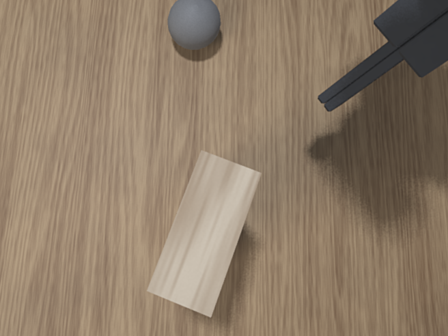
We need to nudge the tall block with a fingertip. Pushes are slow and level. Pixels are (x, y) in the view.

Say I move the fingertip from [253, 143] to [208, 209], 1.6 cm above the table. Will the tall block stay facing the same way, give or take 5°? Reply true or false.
true
